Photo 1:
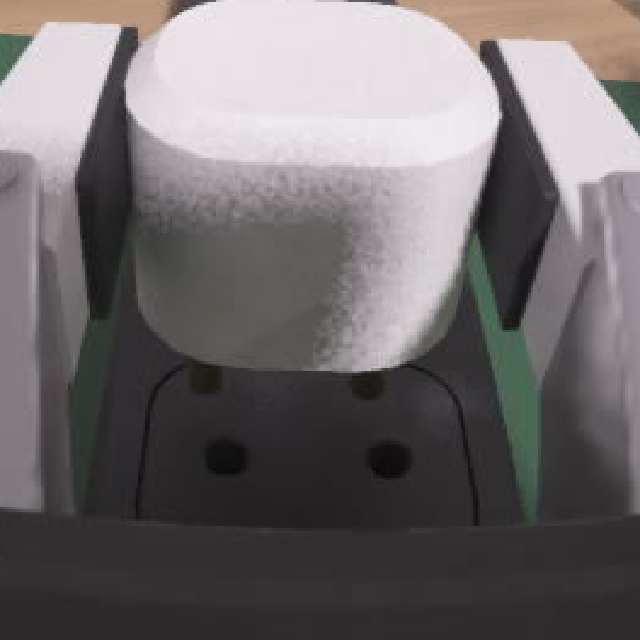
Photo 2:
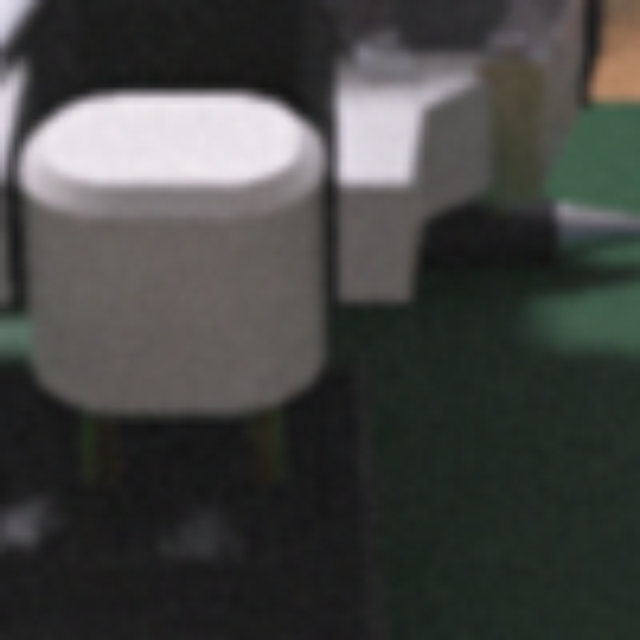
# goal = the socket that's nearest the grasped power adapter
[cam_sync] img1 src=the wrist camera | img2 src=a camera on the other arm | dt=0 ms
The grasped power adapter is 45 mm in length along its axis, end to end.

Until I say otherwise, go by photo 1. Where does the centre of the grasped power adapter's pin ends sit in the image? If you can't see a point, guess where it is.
(286, 387)
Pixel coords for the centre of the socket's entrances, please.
(308, 459)
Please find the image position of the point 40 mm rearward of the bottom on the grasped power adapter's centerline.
(311, 100)
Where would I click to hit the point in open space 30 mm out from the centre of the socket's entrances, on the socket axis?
(332, 277)
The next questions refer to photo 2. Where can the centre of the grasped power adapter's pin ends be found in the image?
(183, 480)
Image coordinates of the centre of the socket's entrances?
(163, 484)
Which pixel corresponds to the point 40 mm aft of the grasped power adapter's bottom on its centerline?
(173, 179)
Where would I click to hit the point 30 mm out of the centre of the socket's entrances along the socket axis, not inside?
(155, 268)
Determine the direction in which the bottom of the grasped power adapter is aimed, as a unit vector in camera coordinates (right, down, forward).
[-0.01, 0.87, 0.49]
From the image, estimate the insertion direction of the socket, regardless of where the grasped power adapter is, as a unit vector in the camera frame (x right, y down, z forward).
[-0.01, 0.87, 0.49]
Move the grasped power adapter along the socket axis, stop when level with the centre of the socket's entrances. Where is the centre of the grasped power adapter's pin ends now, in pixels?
(185, 517)
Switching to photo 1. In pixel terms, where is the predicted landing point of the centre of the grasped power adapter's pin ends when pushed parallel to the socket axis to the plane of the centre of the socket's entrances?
(283, 413)
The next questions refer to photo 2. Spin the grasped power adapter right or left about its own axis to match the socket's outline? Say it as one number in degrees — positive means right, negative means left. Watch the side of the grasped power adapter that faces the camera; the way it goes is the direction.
0
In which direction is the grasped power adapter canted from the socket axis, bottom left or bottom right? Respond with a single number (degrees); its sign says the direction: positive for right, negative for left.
0
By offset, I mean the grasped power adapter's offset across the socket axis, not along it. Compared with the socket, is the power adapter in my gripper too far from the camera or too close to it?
It's too close to the camera.
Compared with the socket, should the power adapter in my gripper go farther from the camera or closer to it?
It should go farther from the camera.
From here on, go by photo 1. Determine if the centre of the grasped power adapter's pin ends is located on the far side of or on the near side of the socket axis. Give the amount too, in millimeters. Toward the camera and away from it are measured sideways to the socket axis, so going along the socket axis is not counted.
far side, 6 mm
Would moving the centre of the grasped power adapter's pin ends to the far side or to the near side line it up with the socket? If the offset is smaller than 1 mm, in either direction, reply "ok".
near side
